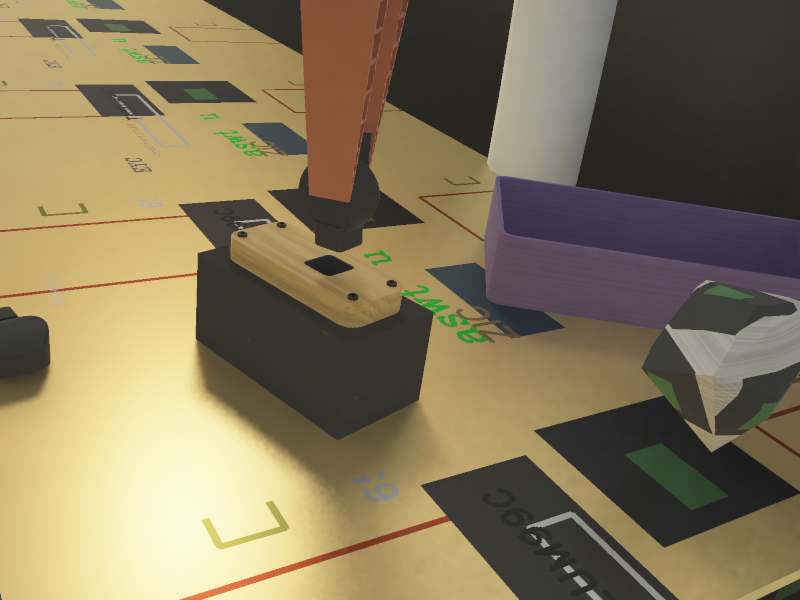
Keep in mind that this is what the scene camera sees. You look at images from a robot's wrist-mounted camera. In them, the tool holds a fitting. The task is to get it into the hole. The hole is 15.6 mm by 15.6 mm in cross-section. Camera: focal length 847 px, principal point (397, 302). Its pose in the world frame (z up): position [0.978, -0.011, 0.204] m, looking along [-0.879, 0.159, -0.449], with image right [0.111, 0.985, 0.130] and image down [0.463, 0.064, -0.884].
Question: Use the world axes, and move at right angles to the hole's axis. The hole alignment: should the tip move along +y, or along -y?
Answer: -y
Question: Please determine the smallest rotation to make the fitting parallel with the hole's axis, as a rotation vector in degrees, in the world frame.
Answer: [-5, 2, 0]
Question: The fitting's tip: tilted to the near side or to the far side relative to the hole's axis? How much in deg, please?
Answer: near side, 2°
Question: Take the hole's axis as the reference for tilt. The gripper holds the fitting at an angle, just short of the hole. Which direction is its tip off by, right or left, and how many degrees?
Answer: Right, 5 degrees
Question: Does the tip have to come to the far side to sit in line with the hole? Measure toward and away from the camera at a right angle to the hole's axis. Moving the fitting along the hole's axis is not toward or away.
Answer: yes
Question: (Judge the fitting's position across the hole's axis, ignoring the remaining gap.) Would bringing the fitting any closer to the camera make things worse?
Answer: Yes
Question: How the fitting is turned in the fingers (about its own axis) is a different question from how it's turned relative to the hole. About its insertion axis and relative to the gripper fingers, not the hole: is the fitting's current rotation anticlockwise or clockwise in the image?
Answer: clockwise
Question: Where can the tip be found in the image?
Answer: (338, 244)
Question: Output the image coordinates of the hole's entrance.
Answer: (329, 265)
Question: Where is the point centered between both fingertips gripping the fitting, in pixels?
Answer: (339, 186)
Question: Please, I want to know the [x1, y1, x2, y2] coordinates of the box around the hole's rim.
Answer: [302, 254, 355, 276]
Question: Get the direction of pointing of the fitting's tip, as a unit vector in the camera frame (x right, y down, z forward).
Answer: [-0.03, 0.91, 0.42]
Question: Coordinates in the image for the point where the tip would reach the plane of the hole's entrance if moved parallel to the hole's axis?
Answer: (335, 269)
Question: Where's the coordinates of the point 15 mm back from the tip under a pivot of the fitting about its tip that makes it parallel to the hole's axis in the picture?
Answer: (342, 209)
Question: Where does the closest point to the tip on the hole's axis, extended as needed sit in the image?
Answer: (331, 239)
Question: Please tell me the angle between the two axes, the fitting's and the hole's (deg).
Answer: 6°
